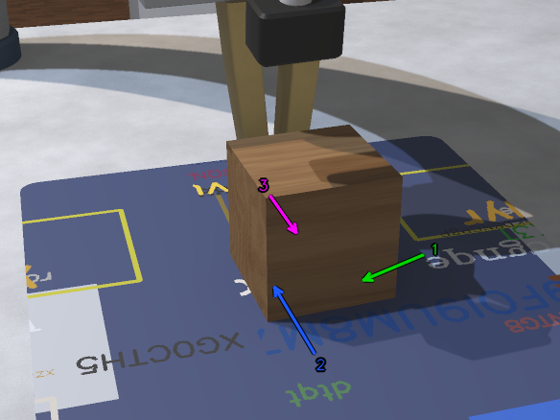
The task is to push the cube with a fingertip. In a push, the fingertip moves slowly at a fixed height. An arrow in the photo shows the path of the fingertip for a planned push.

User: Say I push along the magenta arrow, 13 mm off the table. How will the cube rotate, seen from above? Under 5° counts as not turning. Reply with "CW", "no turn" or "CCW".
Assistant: no turn
